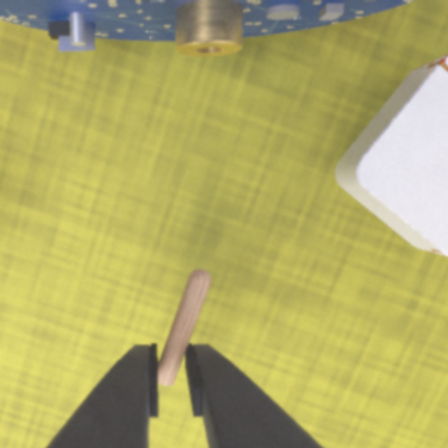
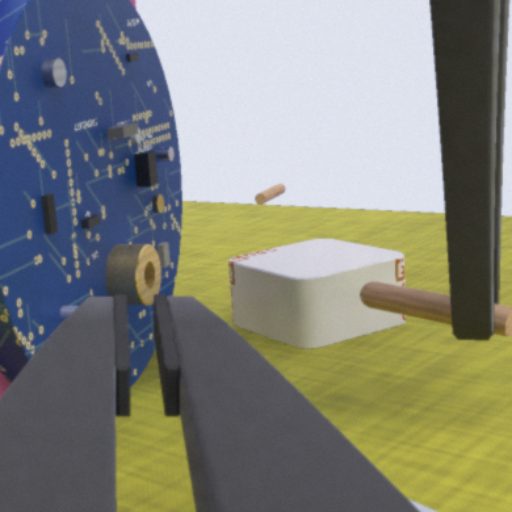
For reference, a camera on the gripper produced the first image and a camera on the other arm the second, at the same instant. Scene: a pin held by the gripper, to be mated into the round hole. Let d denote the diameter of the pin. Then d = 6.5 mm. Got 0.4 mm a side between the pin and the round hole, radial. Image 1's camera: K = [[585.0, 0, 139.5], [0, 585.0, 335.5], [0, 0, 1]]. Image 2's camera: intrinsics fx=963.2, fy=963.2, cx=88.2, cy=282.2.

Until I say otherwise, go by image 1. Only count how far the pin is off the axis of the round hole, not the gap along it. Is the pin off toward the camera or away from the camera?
away from the camera

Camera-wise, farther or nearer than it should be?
Farther

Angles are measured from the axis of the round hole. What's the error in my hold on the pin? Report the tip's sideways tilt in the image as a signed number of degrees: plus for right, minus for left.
19.0°

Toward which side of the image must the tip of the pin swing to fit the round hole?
Left

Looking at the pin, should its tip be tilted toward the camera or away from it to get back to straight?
away

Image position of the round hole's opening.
(209, 50)

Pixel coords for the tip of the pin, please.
(203, 269)

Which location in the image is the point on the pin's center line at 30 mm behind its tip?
(169, 364)

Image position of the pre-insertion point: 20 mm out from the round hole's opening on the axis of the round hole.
(208, 135)

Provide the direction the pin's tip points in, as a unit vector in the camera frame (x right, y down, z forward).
[0.30, -0.89, -0.33]

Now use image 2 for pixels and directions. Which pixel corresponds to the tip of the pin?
(361, 292)

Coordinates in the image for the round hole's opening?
(149, 274)

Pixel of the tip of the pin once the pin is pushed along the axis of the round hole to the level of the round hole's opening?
(150, 289)

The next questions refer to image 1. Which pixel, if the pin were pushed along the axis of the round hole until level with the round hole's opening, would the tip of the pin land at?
(205, 53)
